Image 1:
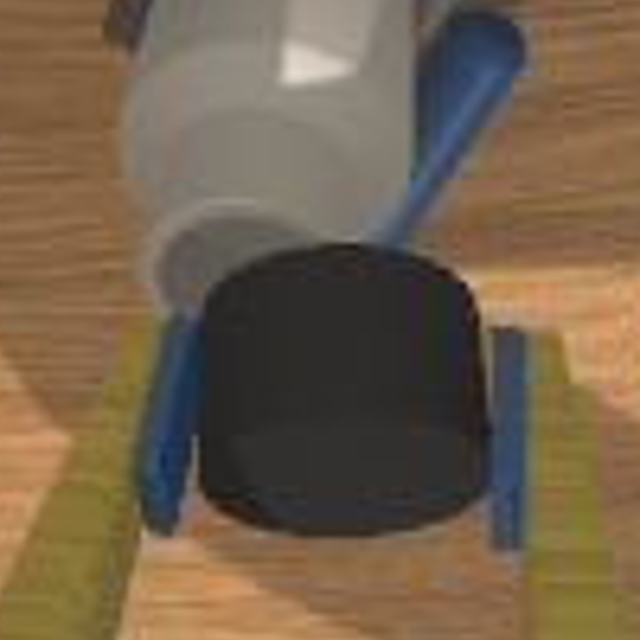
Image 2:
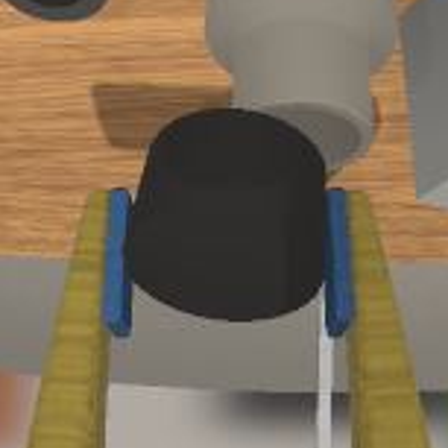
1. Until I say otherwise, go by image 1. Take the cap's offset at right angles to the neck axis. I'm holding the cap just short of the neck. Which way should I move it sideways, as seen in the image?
Left.

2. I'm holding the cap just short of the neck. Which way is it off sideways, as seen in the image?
Right.

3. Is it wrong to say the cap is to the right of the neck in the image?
No

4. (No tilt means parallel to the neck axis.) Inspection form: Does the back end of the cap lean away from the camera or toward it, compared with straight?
The back end leans 13° away from the camera.

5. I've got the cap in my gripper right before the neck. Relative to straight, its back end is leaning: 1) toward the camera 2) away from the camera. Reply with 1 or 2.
2

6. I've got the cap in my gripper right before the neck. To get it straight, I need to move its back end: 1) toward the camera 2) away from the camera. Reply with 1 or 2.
1

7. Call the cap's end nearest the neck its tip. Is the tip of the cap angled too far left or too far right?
Too far left

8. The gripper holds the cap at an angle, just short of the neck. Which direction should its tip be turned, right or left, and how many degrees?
Right, 6 degrees

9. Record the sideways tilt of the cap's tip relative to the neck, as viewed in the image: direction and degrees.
Left, 6°

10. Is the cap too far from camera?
No

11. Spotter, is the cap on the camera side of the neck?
Yes
